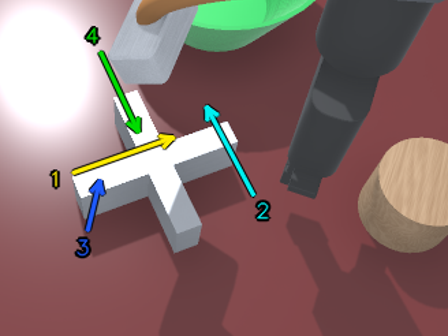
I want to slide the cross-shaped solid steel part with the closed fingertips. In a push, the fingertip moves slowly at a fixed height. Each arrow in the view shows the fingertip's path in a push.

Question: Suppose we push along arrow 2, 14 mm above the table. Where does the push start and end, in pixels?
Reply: From (253, 194) to (207, 107)

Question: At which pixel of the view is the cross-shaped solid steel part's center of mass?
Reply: (155, 170)

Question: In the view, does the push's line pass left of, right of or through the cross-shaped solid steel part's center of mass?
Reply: Right of it

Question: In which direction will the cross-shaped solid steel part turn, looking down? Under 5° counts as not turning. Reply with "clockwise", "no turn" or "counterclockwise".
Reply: counterclockwise
